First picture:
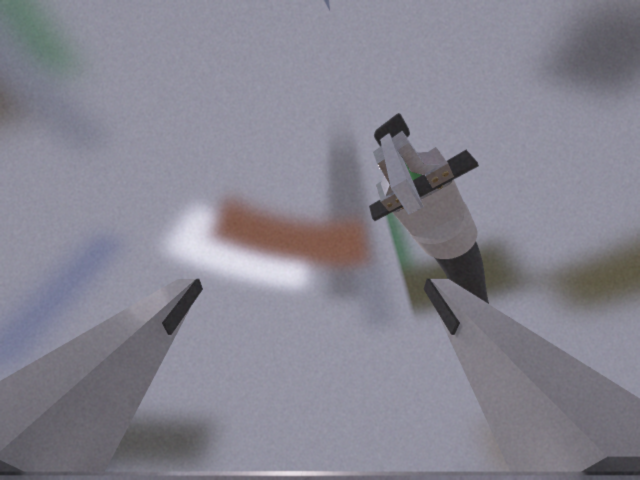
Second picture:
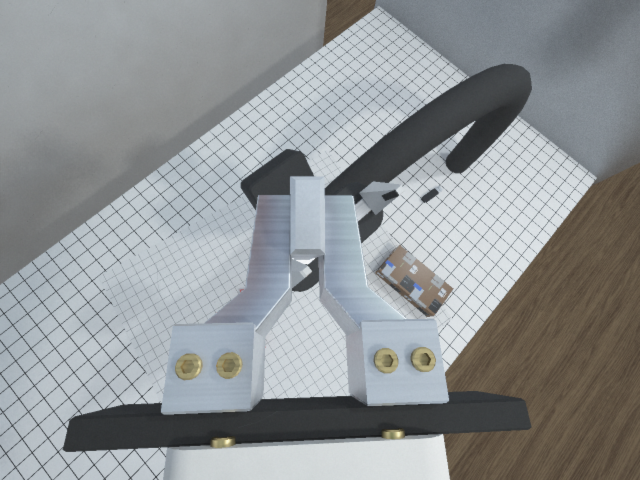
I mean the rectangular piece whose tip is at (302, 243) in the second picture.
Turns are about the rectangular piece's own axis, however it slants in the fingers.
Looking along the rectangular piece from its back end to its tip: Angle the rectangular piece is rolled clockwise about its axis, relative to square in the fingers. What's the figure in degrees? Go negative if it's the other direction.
0
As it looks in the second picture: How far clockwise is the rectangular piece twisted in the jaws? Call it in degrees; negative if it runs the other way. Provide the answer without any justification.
0
